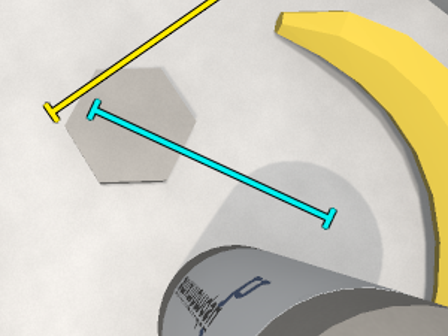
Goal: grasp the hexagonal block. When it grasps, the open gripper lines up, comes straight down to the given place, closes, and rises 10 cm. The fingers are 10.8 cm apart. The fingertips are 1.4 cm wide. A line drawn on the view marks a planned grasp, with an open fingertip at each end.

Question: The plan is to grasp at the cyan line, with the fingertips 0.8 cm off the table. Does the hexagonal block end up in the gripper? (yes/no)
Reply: no
